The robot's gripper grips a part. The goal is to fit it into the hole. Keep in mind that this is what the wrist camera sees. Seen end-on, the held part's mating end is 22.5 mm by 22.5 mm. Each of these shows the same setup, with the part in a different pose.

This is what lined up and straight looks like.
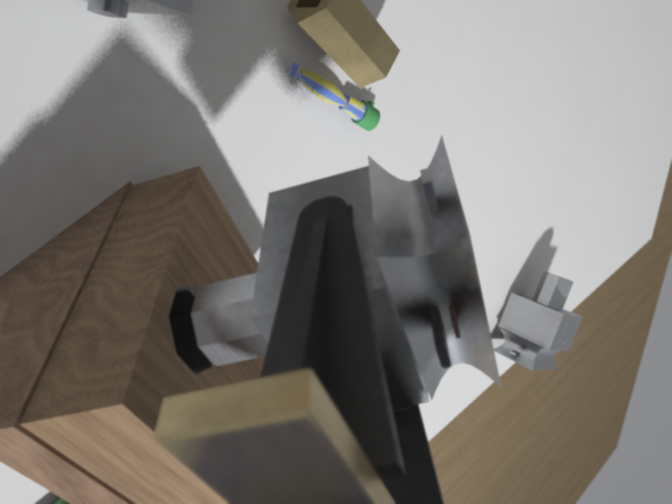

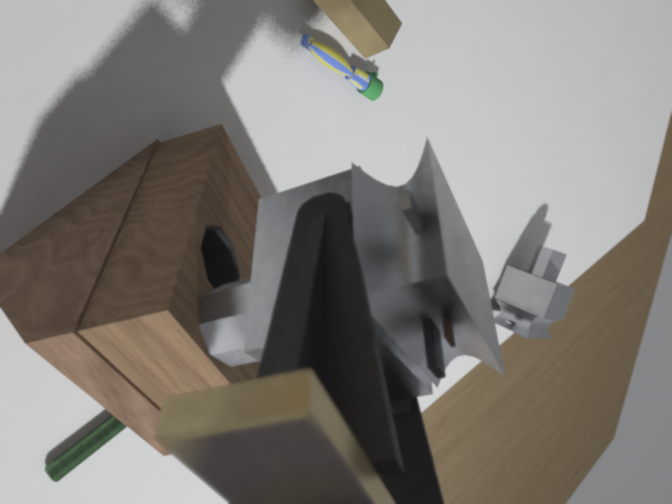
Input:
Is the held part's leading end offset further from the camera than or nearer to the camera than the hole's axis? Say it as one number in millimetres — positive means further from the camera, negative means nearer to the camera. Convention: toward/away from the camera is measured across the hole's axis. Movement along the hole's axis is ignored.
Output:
-13.2
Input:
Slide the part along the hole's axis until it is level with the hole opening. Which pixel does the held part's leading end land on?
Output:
(217, 327)
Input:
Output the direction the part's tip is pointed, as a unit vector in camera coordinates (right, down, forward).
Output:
[-0.91, 0.25, 0.34]

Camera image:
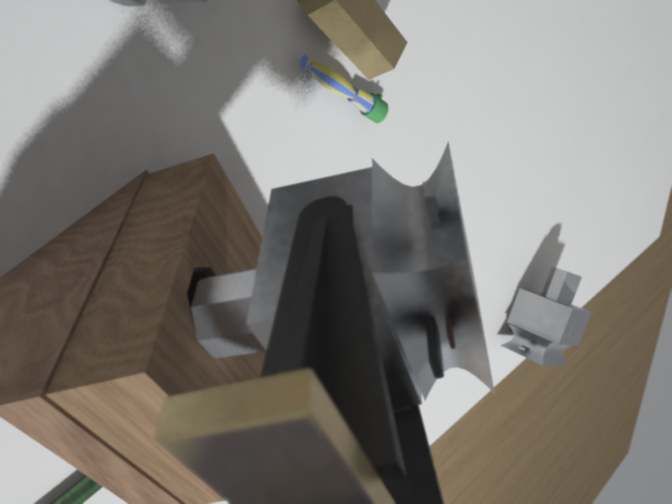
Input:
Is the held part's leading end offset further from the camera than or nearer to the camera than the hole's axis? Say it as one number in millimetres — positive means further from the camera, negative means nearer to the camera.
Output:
-2.5
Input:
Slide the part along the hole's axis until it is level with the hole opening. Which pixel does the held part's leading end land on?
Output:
(209, 317)
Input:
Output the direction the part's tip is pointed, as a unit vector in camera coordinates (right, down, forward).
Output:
[-0.96, 0.17, 0.24]

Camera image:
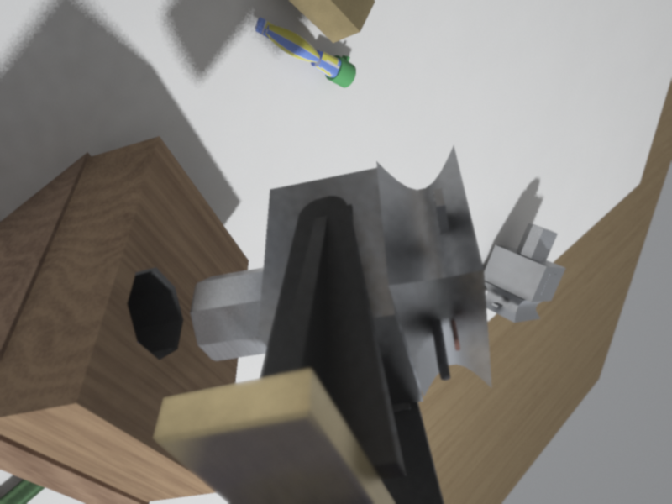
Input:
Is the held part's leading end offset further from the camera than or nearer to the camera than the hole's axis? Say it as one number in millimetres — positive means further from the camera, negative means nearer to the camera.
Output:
5.3
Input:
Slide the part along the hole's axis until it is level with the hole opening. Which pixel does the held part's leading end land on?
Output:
(171, 326)
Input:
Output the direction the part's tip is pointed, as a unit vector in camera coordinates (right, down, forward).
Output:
[-0.97, 0.17, 0.17]

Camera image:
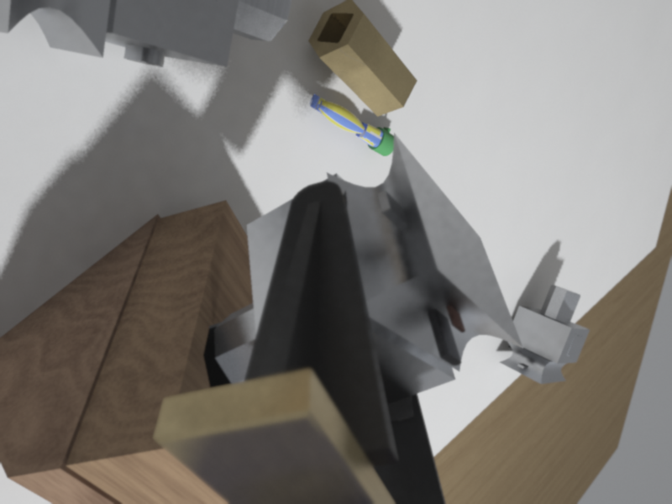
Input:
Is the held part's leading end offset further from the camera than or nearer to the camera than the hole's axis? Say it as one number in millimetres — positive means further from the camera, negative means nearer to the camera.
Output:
3.5
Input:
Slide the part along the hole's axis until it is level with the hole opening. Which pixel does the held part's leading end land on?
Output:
(229, 355)
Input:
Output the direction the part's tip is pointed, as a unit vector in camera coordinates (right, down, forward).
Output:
[-0.83, 0.42, 0.37]

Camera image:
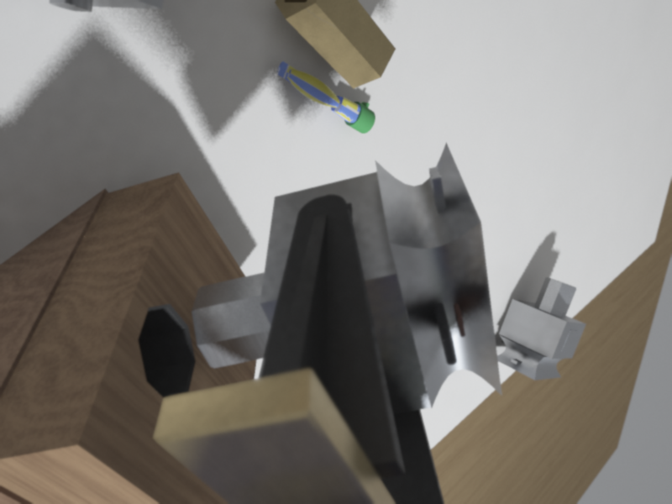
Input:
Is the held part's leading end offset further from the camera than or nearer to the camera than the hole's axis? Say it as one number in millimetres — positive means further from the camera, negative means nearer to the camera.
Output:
10.8
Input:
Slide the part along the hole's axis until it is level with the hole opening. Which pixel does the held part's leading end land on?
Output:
(187, 332)
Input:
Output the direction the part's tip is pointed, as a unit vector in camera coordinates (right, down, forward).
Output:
[-0.97, 0.22, 0.13]

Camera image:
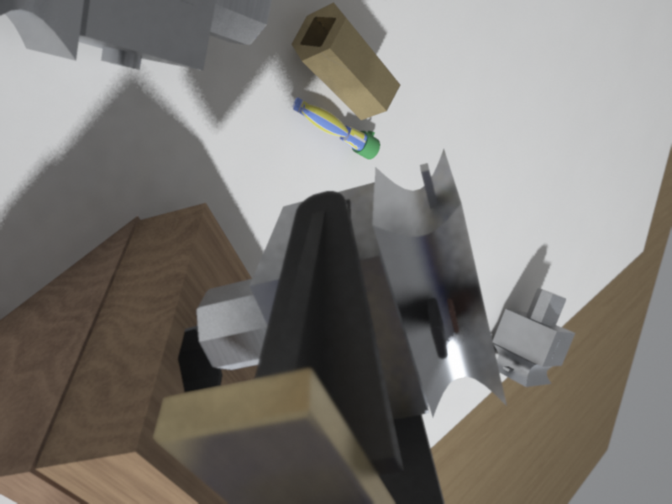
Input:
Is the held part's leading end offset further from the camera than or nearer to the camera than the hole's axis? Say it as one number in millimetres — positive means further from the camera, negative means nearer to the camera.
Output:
-3.8
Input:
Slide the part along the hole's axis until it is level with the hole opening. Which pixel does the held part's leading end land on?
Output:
(190, 335)
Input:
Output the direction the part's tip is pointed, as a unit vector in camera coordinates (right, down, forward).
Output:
[-0.95, 0.23, 0.20]

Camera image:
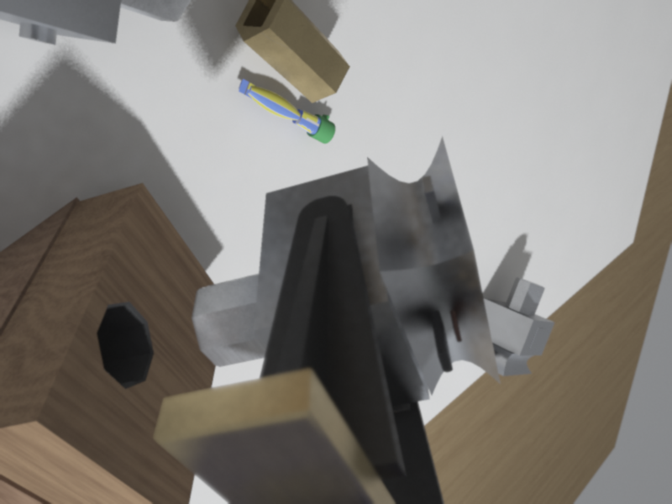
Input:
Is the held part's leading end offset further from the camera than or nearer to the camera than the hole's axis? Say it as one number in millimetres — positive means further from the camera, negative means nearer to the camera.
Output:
0.0
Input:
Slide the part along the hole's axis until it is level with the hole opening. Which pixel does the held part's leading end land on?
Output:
(127, 344)
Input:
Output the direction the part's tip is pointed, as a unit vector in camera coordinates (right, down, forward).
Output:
[-0.95, 0.23, 0.20]
